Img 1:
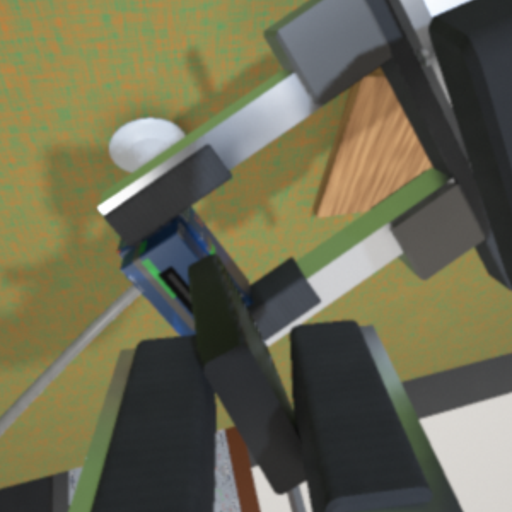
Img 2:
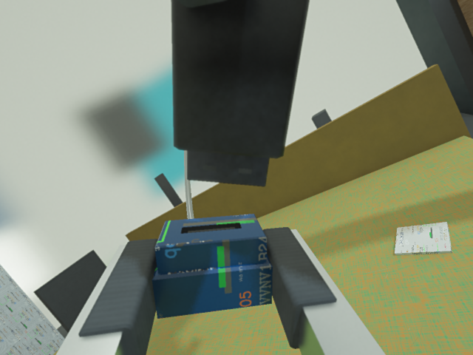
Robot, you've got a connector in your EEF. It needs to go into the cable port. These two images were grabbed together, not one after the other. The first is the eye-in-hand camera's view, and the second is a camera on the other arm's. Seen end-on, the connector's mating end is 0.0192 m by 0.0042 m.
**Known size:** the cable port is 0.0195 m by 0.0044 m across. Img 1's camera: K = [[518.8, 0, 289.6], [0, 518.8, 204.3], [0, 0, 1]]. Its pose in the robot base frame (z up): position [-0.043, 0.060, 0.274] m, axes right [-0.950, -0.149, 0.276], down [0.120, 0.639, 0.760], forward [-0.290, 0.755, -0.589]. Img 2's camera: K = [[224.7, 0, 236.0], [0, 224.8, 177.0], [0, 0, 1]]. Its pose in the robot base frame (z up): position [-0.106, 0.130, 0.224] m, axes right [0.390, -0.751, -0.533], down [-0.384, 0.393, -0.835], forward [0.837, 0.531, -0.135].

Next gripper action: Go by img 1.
Swing the connector's tail end 4 degrees to the left and 9 degrees away from the viewer, pivoting on its tip. Twist it 9 degrees anticlockwise, as seen from its tail end. Shift the connector 8.8 mm to the left and 11.3 mm away from the viewer. Then guide it straight in.
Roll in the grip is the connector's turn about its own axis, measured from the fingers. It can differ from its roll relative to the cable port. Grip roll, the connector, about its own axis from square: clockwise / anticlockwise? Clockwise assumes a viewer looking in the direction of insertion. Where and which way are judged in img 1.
anticlockwise
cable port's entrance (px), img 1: (187, 296)
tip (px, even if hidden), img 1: (224, 295)
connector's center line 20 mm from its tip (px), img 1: (236, 335)
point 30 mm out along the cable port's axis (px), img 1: (184, 371)
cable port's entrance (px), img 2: (211, 227)
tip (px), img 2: (226, 180)
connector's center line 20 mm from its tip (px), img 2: (233, 96)
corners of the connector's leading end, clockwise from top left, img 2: (190, 174), (264, 180), (265, 187), (186, 180)
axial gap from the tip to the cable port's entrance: 19.4 mm
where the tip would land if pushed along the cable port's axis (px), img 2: (229, 249)
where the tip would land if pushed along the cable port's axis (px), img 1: (220, 256)
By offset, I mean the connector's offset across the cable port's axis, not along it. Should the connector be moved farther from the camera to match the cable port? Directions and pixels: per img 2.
Yes
